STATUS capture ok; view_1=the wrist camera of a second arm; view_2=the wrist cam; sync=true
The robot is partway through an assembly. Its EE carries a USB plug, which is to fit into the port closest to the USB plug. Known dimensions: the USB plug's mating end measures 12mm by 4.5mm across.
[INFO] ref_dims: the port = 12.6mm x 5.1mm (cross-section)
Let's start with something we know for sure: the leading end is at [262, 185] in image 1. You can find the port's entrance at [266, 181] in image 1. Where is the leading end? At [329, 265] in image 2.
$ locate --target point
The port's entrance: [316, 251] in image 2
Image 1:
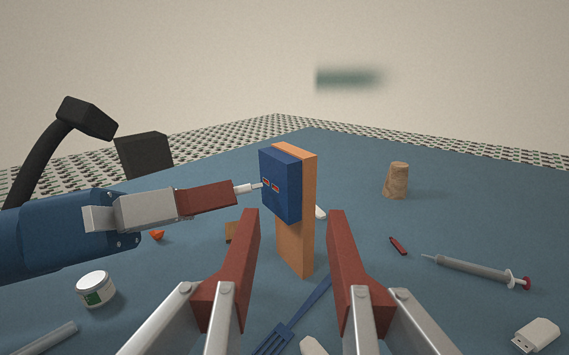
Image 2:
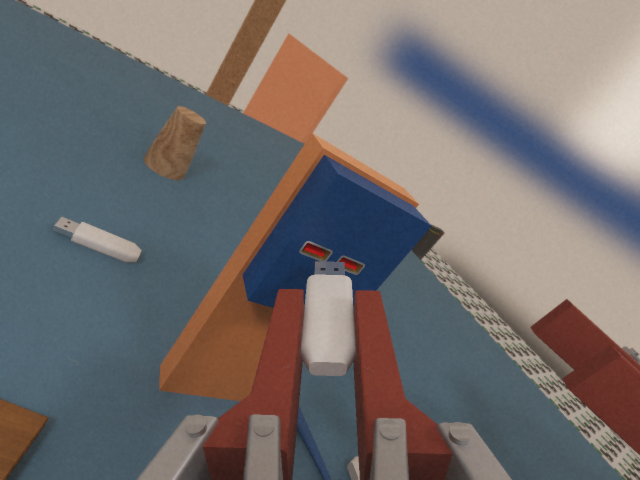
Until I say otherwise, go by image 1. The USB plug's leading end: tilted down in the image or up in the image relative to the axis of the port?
down
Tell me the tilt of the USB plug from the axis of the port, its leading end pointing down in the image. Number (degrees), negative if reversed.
+4
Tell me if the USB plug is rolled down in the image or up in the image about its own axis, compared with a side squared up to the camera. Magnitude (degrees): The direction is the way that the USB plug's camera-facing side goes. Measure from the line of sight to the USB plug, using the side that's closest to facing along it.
Can't tell exactly from this view: probably between 30° up and 12° down. I'd look again from closer, or from another side.
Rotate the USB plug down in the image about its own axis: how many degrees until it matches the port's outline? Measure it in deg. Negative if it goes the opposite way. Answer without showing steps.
+34
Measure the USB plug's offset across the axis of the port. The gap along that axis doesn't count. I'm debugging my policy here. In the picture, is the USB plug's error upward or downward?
Downward
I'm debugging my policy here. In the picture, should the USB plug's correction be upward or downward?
Upward
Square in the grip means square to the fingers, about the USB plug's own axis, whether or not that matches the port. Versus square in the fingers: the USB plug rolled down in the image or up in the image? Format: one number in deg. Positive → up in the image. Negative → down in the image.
0
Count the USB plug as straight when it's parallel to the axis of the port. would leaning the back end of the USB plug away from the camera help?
no
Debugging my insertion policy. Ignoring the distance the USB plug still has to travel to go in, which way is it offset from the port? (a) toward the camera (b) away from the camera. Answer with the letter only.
a
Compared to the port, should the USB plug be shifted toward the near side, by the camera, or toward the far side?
Toward the far side, 4 mm.
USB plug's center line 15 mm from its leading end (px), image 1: [248, 188]
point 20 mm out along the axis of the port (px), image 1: [249, 186]
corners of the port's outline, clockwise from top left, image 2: [307, 242], [331, 252], [324, 260], [300, 251]
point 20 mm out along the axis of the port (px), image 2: [330, 283]
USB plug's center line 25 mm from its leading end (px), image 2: [328, 305]
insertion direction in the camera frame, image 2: [-0.28, -0.57, 0.77]
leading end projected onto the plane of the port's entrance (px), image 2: [324, 255]
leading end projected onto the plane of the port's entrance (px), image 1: [268, 183]
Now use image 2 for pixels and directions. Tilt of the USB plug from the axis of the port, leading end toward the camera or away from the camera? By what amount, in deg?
away, 12°
